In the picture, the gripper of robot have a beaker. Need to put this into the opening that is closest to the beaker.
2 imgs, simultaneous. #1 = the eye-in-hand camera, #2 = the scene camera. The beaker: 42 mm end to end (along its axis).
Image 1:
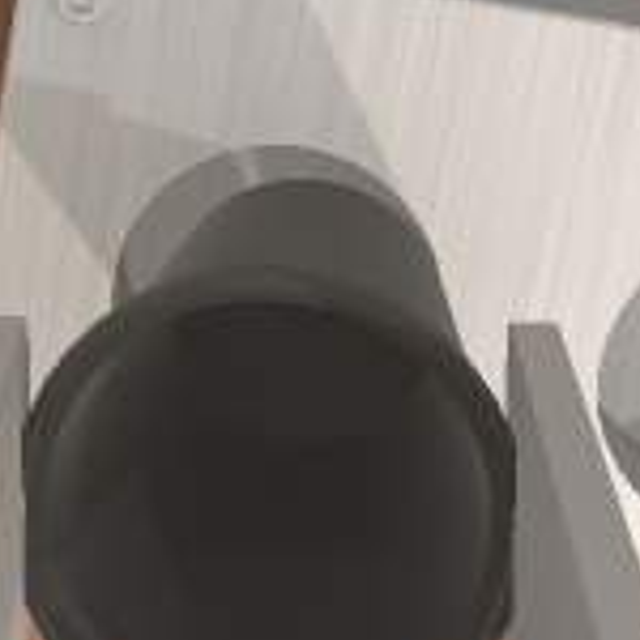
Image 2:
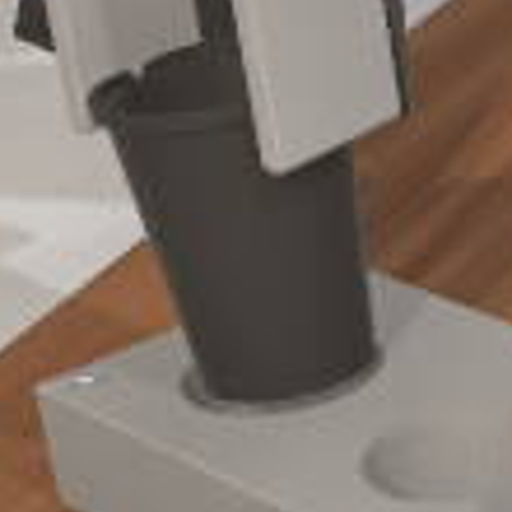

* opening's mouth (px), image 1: (276, 304)
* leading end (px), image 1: (304, 315)
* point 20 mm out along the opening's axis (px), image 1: (276, 393)
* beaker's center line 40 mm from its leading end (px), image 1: (267, 513)
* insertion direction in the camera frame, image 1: [0.02, -0.19, 0.98]
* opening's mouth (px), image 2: (282, 370)
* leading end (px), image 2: (290, 367)
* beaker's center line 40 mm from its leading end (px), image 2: (223, 85)
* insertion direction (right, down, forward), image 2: [0.11, 0.86, 0.50]
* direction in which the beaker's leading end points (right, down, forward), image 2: [0.17, 0.88, 0.45]
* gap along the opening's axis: 1.1 mm
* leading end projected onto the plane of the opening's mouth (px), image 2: (291, 375)
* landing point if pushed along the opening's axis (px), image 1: (304, 311)

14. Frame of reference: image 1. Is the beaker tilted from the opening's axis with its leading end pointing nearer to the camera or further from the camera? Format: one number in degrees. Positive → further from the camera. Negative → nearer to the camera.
+0.4

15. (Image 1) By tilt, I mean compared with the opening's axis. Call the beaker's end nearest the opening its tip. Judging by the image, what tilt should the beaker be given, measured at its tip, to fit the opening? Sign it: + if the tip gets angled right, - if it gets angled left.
-4.4°

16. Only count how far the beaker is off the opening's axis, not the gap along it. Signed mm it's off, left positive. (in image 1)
-2.4 mm

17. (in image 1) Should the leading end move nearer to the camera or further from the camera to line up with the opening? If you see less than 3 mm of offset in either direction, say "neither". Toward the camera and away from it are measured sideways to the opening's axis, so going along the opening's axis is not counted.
neither

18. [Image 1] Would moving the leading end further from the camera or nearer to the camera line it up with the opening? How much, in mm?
nearer, 0.6 mm
